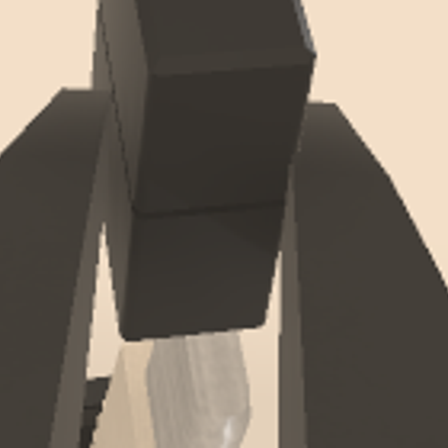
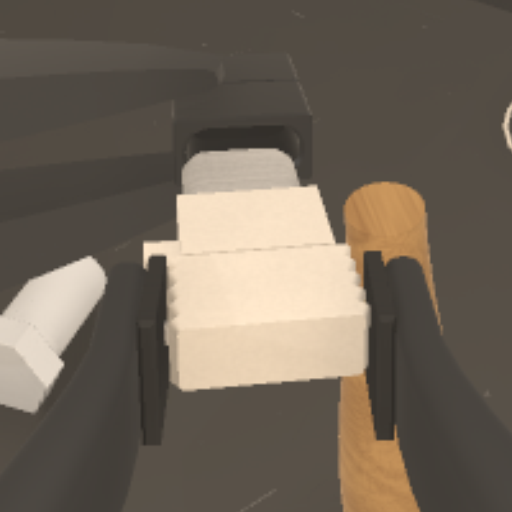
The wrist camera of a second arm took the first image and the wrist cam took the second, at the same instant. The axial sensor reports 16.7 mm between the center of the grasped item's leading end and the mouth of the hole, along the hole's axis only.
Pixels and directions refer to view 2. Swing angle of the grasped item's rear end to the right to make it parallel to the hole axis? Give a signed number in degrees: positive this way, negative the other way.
0
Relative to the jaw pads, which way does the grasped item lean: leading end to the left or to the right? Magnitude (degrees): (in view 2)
Left, 6°
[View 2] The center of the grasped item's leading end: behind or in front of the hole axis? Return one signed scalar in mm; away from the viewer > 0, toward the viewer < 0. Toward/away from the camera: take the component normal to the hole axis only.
-5
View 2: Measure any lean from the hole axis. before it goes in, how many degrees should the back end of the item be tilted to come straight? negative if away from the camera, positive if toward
+6°
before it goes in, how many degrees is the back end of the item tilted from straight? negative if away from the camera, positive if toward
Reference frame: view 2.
-6°
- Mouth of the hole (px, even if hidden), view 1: [172, 217]
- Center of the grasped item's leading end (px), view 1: [213, 341]
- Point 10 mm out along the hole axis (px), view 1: [164, 283]
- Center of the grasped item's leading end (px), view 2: [236, 164]
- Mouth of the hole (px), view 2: [243, 150]
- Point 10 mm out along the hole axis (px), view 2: [248, 175]
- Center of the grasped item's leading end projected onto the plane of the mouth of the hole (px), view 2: [229, 124]
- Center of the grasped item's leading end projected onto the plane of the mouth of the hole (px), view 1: [231, 233]
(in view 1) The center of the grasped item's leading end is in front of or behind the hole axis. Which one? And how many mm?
In front, 1 mm
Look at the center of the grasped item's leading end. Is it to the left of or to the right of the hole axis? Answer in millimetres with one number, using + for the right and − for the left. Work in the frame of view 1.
5
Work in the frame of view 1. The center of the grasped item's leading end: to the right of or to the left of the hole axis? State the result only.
Right
